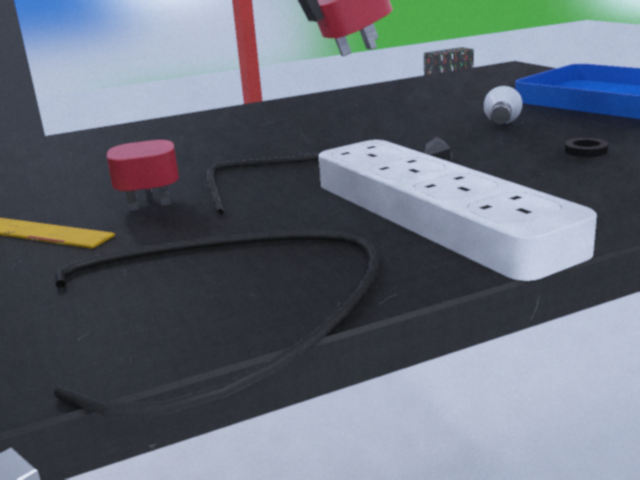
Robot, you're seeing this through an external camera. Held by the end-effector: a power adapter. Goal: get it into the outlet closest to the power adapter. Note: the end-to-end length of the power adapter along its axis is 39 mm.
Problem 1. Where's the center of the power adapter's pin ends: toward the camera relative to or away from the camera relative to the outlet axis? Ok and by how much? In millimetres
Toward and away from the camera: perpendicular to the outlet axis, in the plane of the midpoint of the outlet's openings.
Hard to tell from this view: somewhere between 4 mm toward and 7 mm away. I'd look again from closer, or from another side.
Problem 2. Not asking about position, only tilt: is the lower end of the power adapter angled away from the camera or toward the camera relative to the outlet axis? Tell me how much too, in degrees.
Away, 6.0°
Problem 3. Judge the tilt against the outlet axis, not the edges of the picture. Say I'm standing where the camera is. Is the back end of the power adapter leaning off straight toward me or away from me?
Toward
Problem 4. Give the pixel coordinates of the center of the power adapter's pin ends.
(366, 48)
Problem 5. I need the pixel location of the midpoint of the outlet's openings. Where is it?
(365, 153)
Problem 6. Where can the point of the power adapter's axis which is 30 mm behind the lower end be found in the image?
(350, 4)
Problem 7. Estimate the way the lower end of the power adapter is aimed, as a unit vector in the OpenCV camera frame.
[0.38, 0.81, 0.44]
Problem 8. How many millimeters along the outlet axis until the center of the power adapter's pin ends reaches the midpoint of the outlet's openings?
71 mm
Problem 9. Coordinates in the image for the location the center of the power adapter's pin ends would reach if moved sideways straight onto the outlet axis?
(361, 48)
